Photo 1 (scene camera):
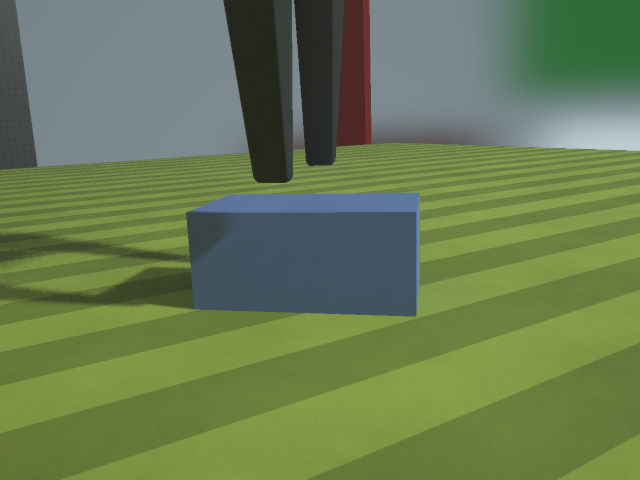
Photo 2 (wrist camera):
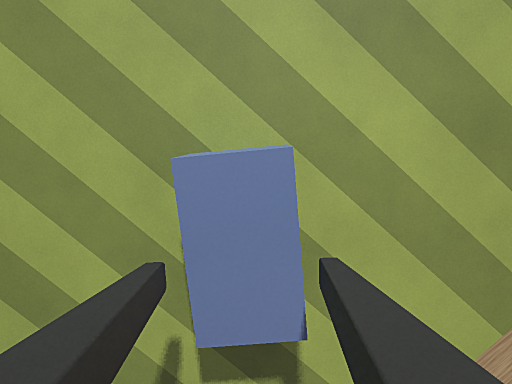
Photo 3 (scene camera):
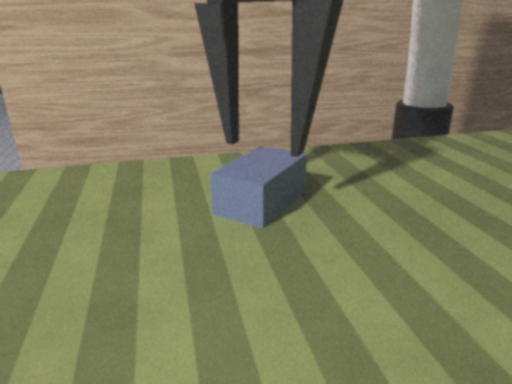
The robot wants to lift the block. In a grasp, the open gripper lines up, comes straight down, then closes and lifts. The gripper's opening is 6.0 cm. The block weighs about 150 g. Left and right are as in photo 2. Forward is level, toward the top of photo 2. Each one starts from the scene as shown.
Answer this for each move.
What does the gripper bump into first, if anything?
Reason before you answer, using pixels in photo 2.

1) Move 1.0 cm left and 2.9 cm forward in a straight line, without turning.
Path of the gripper's tip: (241, 273) to (214, 201)
Height above the table: 5.0 cm to 5.0 cm
Nothing is in the way.
Answer: Nothing

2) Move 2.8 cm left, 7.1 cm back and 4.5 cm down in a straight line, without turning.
Path of the gripper's tip: (241, 273) to (198, 358)
Height above the table: 5.0 cm to 0.5 cm
After 2.4 cm, a finger hits the block at (296, 290).
Answer: The block

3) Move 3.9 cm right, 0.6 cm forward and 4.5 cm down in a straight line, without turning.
Path of the gripper's tip: (241, 273) to (322, 226)
Height above the table: 5.0 cm to 0.6 cm
After 1.6 cm, a finger hits the block at (198, 270).
Answer: The block

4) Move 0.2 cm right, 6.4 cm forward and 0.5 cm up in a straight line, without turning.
Path of the gripper's tip: (241, 273) to (246, 102)
Height above the table: 5.0 cm to 5.5 cm
Nothing is in the way.
Answer: Nothing

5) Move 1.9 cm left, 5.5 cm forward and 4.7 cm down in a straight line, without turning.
Path of the gripper's tip: (241, 273) to (210, 131)
Height above the table: 5.0 cm to 0.4 cm
After 2.8 cm, a finger hits the block at (298, 225).
Answer: The block
